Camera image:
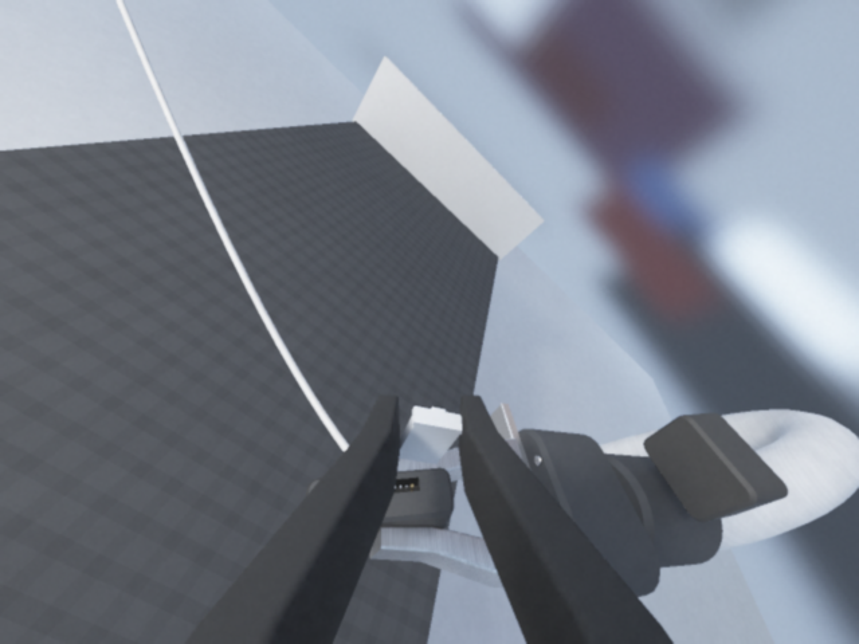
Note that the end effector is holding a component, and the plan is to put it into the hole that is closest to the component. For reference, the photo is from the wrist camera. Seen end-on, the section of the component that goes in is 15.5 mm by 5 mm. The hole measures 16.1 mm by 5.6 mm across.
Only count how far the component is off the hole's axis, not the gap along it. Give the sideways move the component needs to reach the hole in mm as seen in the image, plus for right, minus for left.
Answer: -5.5 mm

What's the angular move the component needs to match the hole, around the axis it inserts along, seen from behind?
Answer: 6.5 degrees counterclockwise

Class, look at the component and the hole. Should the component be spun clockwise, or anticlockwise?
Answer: anticlockwise

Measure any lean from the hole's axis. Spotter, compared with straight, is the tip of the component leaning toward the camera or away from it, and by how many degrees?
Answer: Toward the camera, 2.1°

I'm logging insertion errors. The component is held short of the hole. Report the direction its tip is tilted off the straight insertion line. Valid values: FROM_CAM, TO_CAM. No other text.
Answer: TO_CAM

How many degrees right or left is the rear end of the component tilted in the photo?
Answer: 15.0° right.

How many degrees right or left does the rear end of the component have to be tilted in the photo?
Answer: 15.0° left.

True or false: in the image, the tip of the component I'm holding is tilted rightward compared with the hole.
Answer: False
